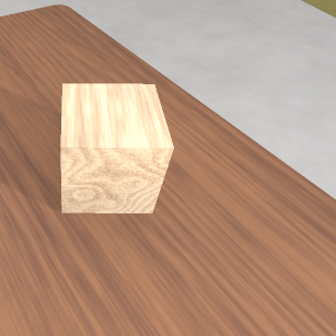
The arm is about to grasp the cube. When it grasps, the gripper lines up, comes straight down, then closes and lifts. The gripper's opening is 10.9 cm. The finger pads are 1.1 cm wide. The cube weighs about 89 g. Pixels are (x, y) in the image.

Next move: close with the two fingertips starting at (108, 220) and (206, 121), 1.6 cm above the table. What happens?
It slips out as the fingers close.
